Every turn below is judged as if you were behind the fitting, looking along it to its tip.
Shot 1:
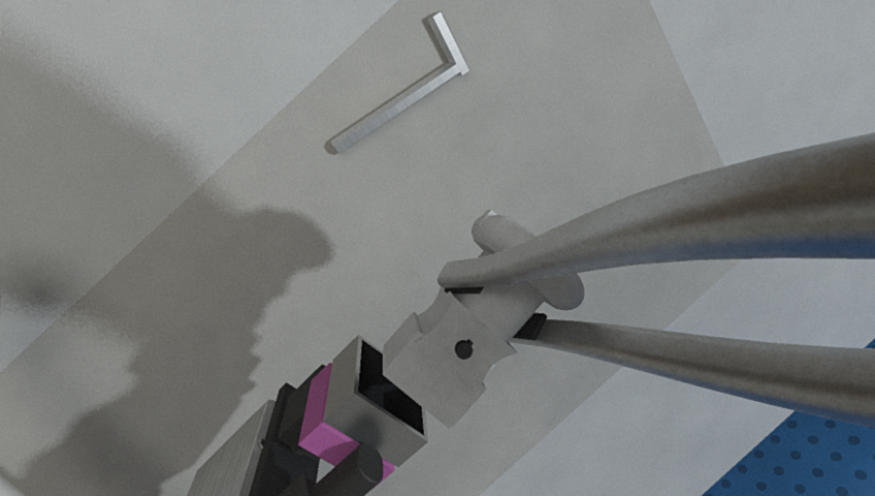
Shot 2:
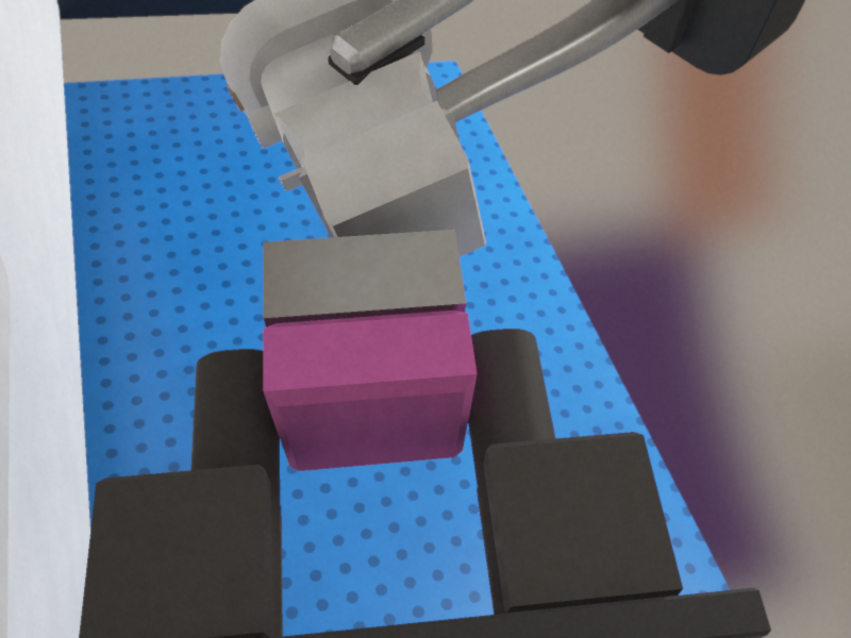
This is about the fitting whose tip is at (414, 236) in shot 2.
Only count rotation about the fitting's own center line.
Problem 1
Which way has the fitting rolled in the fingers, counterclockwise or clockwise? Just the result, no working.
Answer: Clockwise
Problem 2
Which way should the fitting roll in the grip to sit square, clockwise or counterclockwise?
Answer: Counterclockwise
